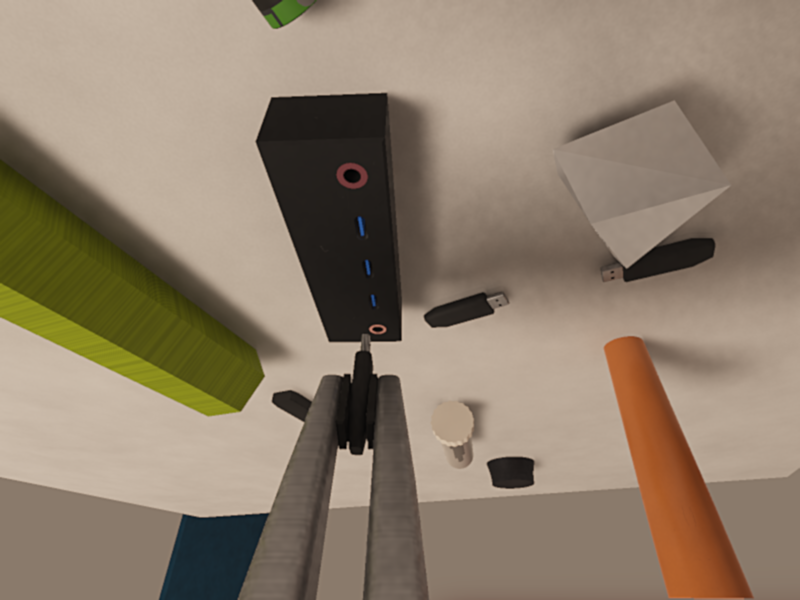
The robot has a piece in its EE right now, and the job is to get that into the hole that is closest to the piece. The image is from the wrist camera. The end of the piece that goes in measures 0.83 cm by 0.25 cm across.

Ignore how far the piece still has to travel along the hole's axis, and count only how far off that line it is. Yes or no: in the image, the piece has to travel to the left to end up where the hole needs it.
No

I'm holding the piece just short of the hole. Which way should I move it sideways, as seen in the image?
Right.

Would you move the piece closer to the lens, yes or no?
Yes

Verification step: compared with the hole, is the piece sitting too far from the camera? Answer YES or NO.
YES

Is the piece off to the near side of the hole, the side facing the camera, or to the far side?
far
